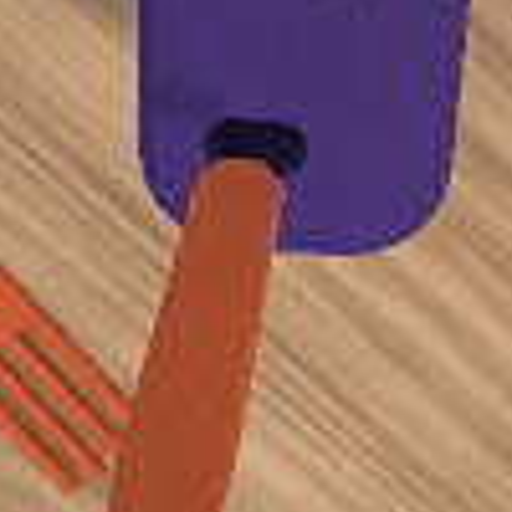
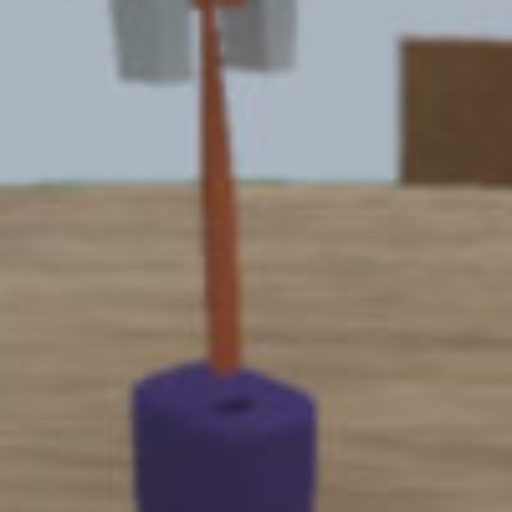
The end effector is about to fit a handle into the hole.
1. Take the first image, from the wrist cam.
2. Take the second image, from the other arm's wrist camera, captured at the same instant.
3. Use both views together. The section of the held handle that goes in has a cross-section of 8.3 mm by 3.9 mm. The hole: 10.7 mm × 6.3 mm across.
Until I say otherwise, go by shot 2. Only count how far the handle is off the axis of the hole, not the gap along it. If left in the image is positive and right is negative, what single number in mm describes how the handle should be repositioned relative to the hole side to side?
-1 mm
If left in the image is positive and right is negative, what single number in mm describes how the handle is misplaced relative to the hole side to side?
+1 mm
